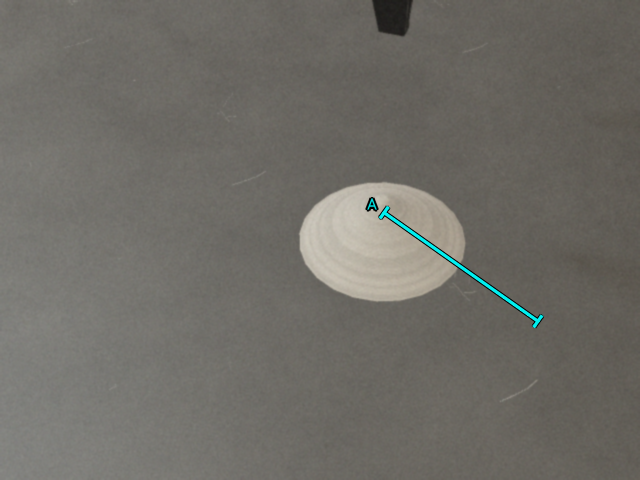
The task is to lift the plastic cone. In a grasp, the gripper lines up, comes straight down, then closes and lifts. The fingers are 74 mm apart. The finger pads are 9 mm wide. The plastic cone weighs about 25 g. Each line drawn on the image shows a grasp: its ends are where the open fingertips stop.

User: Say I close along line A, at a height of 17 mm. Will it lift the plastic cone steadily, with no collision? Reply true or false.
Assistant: false
